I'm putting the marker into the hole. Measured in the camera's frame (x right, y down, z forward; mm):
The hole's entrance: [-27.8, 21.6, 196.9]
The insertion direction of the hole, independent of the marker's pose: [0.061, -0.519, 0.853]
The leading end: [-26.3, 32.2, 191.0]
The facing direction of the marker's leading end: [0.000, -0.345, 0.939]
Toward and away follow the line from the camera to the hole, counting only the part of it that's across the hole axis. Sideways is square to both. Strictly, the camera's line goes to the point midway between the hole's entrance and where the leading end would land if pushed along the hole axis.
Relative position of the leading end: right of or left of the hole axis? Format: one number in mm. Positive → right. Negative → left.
3.7
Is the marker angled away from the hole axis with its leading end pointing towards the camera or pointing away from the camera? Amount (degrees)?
Away, 12 deg
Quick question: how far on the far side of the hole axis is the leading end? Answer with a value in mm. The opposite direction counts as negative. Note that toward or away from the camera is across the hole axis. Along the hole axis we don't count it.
5.2
